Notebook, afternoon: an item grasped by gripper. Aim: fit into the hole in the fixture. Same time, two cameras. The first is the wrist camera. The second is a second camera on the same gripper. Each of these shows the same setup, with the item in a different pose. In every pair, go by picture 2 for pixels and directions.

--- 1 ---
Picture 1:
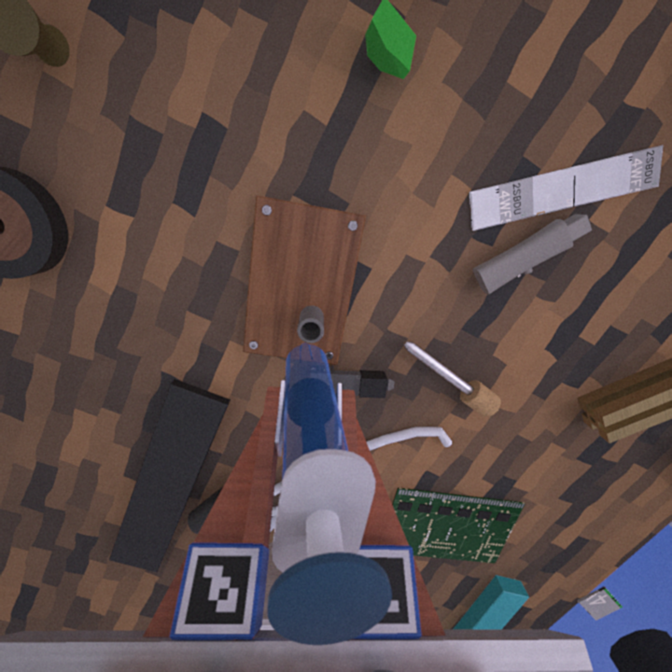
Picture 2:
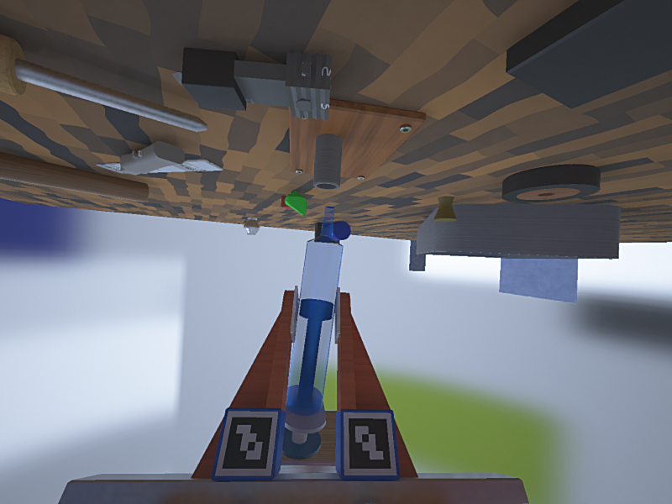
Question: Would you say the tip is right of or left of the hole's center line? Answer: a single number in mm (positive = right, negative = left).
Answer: 2.0
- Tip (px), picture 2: [330, 207]

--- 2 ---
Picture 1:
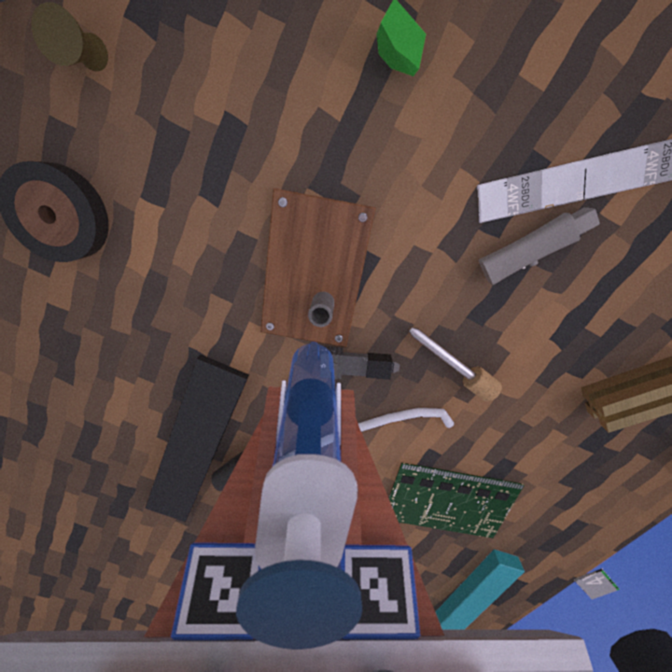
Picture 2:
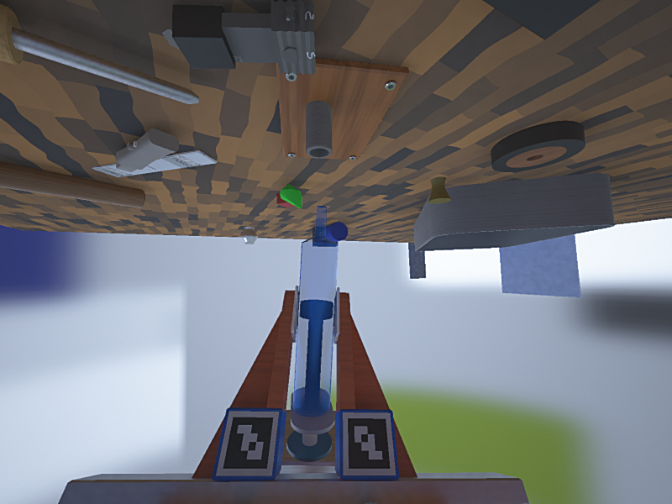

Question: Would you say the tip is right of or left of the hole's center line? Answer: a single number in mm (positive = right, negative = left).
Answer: 0.6
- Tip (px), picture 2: [321, 206]

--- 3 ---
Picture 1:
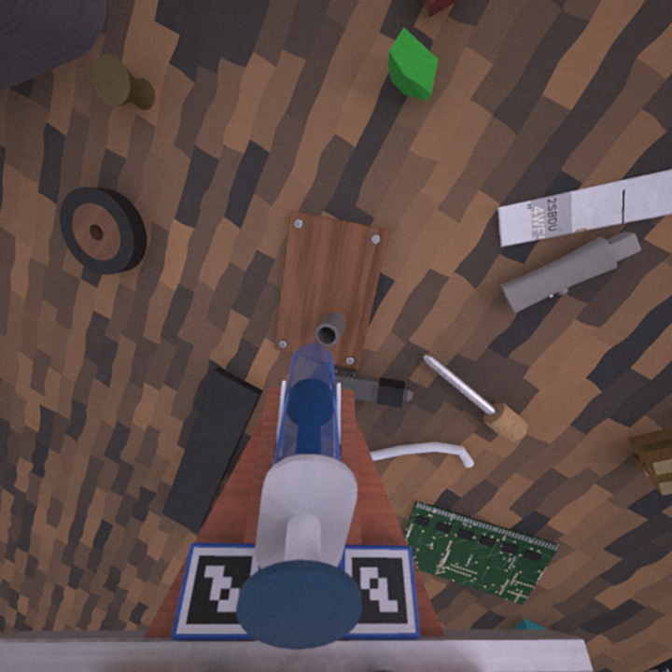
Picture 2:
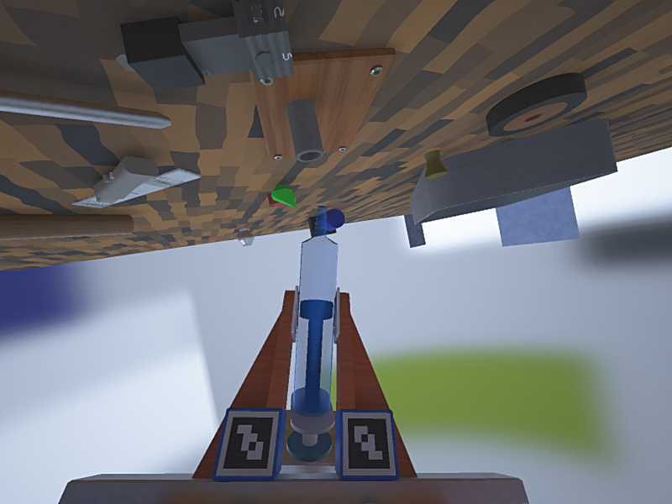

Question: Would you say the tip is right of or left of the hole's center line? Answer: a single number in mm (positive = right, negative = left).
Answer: 0.8
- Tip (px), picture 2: [321, 206]

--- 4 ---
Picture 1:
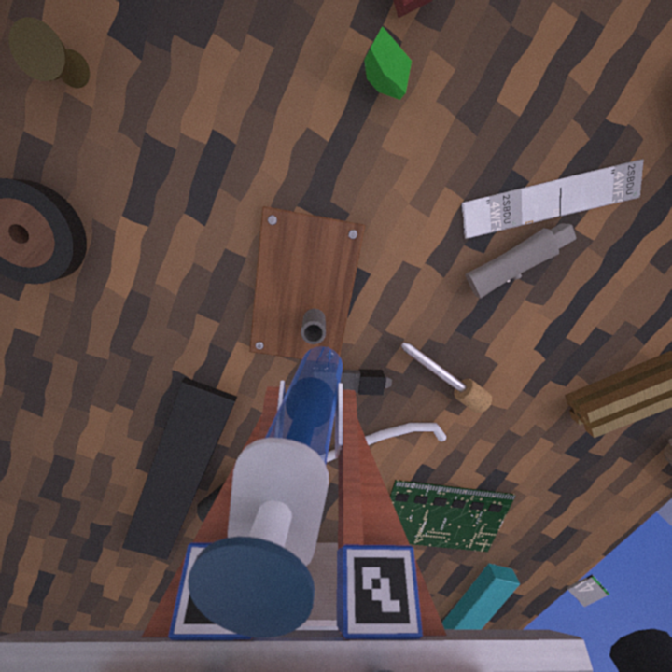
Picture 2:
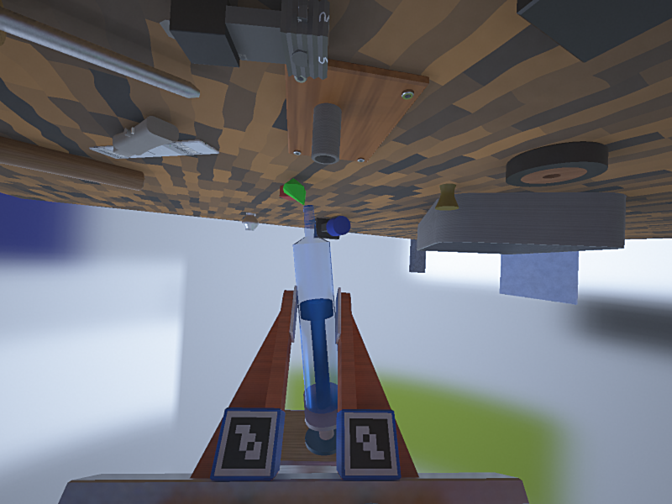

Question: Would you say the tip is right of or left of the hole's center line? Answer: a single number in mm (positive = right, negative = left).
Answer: -6.2
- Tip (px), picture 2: [308, 205]

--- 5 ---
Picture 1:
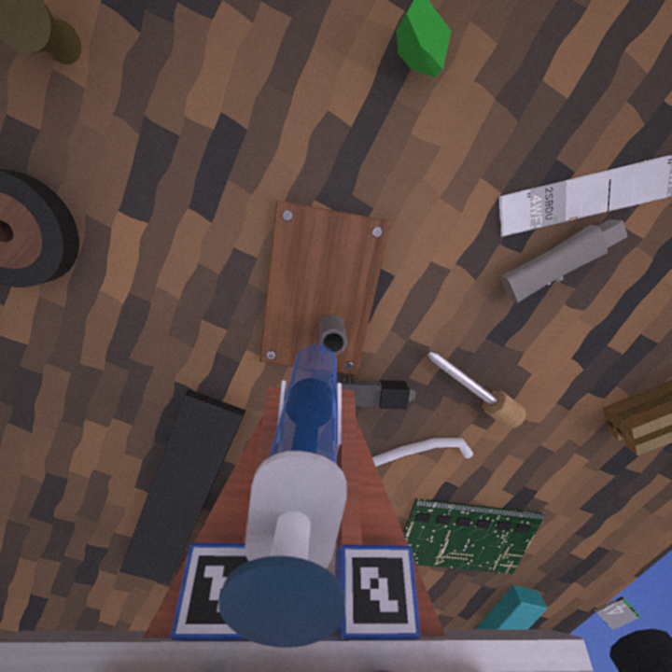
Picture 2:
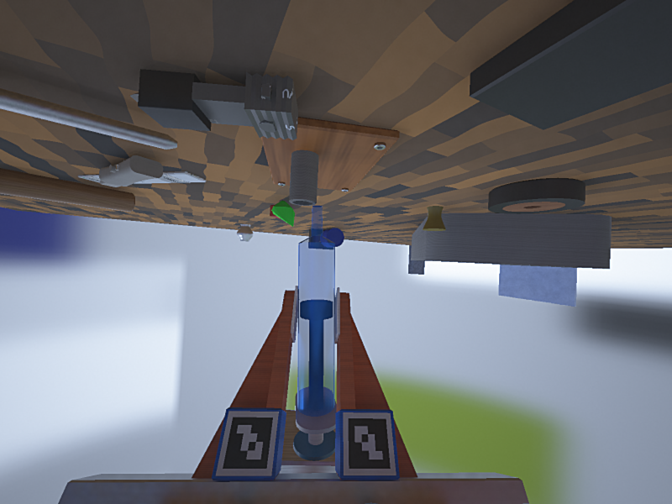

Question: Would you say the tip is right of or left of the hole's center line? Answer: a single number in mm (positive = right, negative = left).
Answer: 6.4
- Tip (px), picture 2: [317, 206]
